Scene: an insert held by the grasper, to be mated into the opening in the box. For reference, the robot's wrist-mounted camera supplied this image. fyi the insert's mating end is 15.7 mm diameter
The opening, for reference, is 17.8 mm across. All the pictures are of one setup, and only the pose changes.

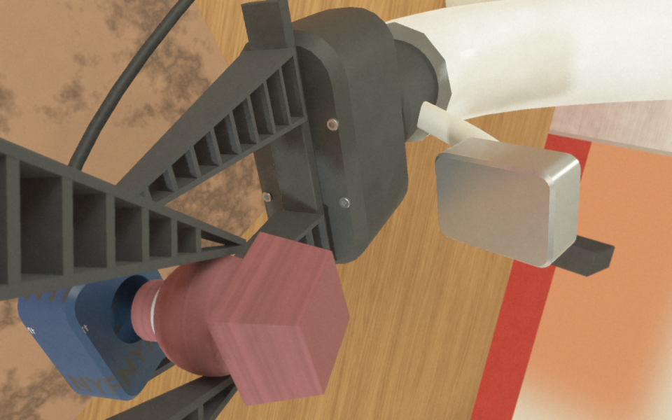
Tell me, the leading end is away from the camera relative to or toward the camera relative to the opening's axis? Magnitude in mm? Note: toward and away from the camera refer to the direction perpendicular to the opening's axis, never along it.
0.0 mm
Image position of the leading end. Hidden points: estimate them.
(150, 309)
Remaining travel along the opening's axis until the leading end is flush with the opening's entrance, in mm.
5.0 mm

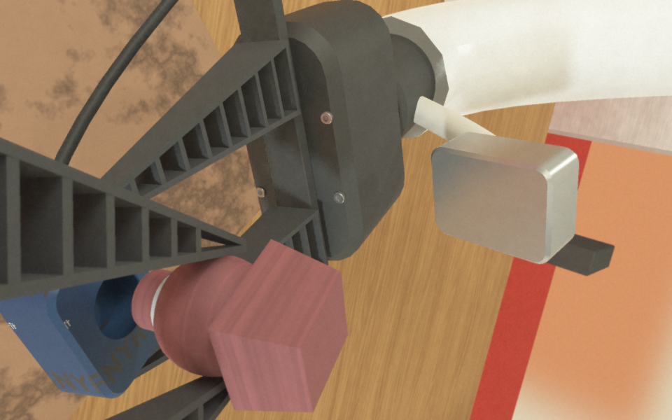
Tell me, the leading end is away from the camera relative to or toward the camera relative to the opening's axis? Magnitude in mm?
away, 3.9 mm
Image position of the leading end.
(151, 298)
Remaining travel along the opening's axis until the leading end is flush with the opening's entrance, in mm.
6.2 mm

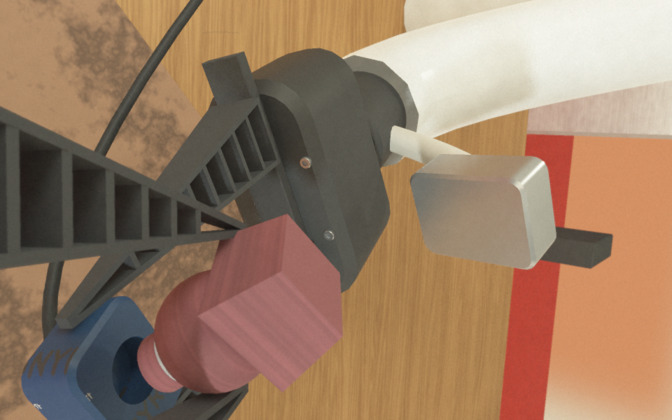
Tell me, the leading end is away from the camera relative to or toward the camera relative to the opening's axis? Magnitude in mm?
toward, 4.5 mm
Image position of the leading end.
(160, 364)
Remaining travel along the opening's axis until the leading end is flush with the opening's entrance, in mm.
11.5 mm

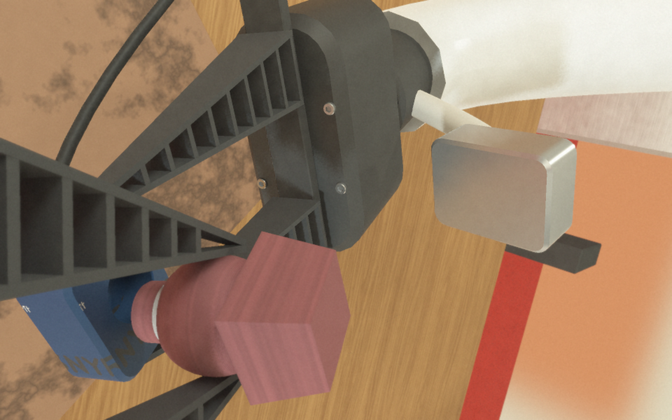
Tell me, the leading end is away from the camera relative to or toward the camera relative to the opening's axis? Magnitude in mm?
away, 2.1 mm
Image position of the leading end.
(149, 311)
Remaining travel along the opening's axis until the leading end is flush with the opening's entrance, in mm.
4.4 mm

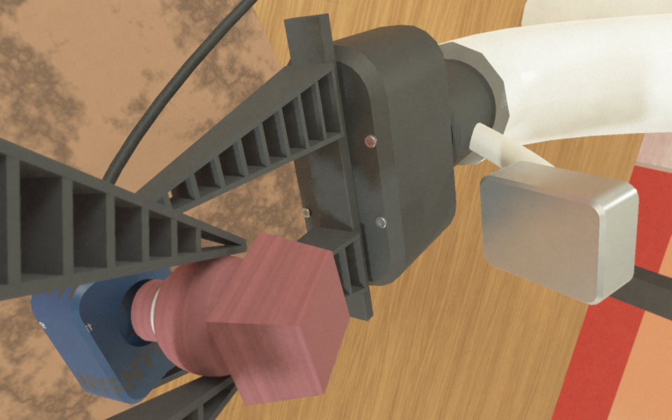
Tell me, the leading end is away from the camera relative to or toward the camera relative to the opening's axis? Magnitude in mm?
toward, 1.7 mm
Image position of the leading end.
(150, 309)
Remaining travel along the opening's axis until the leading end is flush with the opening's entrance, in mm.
3.5 mm

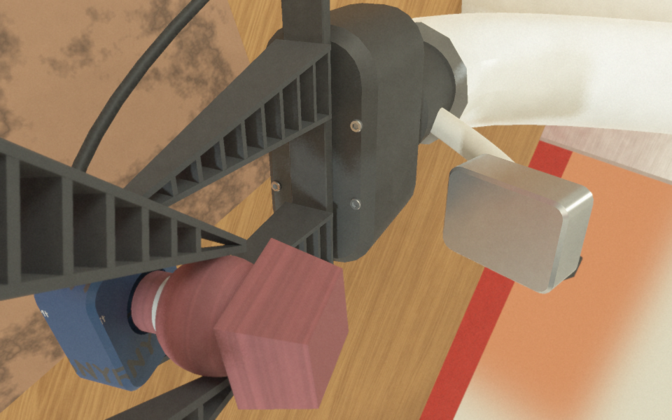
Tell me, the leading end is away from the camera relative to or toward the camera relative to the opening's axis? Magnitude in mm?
0.0 mm
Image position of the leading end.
(150, 300)
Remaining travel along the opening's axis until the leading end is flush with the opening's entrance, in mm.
0.2 mm
